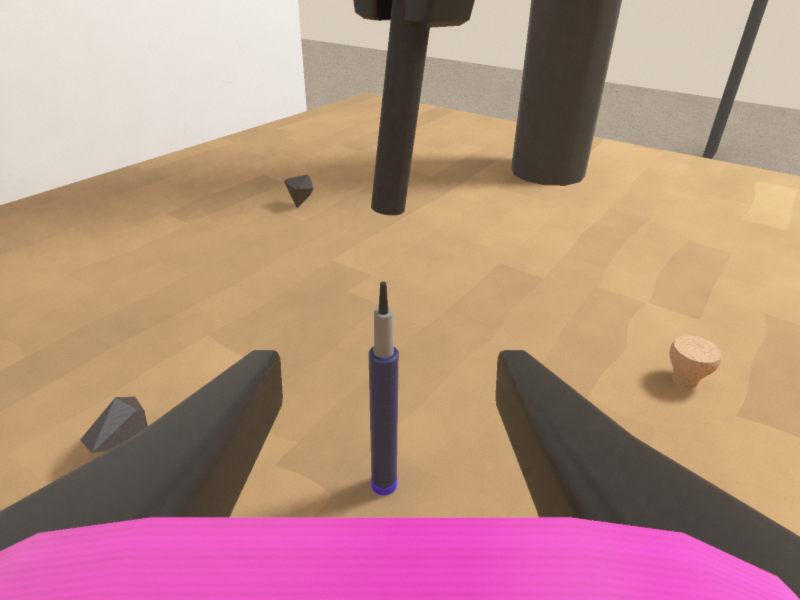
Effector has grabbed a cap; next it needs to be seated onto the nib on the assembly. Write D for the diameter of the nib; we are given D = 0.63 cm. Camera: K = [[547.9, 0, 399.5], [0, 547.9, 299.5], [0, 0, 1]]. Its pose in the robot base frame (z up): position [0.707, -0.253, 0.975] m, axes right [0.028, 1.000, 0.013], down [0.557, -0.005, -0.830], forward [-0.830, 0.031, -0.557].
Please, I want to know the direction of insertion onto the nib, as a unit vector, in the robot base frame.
[0.00, 0.00, -1.00]
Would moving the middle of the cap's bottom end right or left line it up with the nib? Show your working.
Bottom at [387, 209], nib at [383, 283]
Gap along the axis ≈ 23.2 mm
Pushed straight on, it lands at [387, 283]
Its miss has a component of 4.3 px right
Scale that way ≈ 3.45 px/mm
Offset = 4.3 / 3.45 = 1.2 mm
Final answer: left
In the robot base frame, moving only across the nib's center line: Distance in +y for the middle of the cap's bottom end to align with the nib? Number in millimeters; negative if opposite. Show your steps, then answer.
Move right ≈ -1.2 mm, along [0.01, 1.00, 0.00]
Move away from the camera ≈ 0.3 mm, along [-1.00, 0.01, 0.00]
y: -1.2 × 1.0 + 0.3 × 0.01 = -1.2 mm
Final answer: -1.2
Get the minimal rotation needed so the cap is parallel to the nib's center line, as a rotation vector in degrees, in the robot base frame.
[7, 4, 0]
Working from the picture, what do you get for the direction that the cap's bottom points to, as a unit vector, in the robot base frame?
[0.07, -0.12, -0.99]
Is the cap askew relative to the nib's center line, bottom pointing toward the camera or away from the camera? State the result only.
toward
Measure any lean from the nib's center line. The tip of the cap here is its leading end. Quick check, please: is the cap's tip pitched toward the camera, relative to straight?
Yes
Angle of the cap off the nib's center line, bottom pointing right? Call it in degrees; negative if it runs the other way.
-7
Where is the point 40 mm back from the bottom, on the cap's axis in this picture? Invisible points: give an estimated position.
[407, 45]
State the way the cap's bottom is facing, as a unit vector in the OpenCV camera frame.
[-0.13, 0.86, 0.49]
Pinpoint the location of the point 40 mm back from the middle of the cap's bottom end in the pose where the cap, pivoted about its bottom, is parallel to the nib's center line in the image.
[387, 45]
